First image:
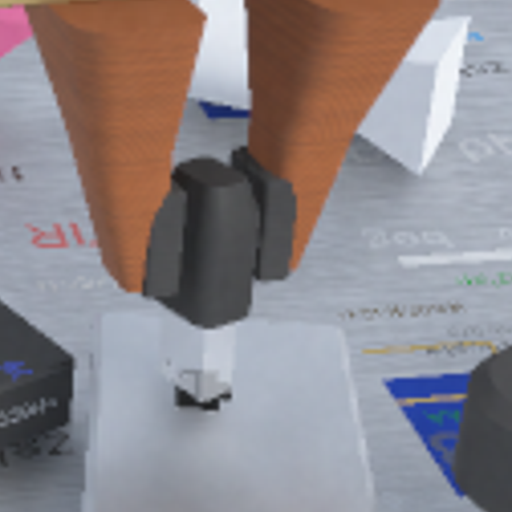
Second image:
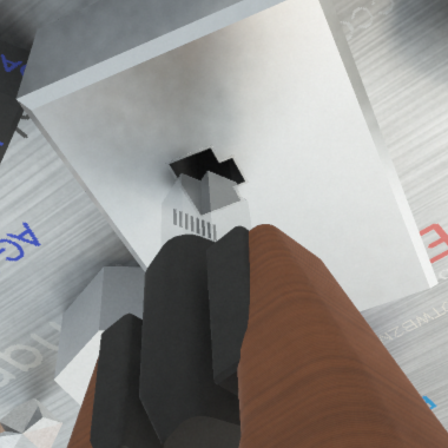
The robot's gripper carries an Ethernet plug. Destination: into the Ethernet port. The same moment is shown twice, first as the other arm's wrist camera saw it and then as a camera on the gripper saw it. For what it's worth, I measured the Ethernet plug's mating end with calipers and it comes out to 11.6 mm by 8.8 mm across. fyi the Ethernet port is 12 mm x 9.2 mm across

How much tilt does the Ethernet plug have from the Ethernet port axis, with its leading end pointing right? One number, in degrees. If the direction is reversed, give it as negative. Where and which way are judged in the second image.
+1
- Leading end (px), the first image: (193, 382)
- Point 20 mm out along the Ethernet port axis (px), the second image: (215, 282)
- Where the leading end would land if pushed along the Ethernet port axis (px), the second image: (203, 190)
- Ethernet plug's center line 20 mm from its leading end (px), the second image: (211, 302)
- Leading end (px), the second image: (204, 200)

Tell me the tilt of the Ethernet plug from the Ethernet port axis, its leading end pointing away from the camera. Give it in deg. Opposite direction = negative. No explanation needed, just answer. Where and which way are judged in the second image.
+2

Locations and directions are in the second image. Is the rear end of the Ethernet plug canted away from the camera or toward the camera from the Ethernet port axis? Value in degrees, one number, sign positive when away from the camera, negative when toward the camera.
-2
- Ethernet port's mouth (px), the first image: (197, 389)
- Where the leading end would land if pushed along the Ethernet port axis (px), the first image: (192, 393)

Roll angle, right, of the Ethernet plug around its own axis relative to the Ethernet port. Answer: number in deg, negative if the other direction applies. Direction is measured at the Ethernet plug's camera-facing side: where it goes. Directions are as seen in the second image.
-37
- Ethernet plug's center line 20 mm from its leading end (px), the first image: (202, 278)

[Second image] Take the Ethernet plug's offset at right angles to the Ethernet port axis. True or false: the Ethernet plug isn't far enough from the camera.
False
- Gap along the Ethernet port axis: 2.3 mm
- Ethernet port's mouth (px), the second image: (205, 182)
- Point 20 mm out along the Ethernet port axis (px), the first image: (208, 288)
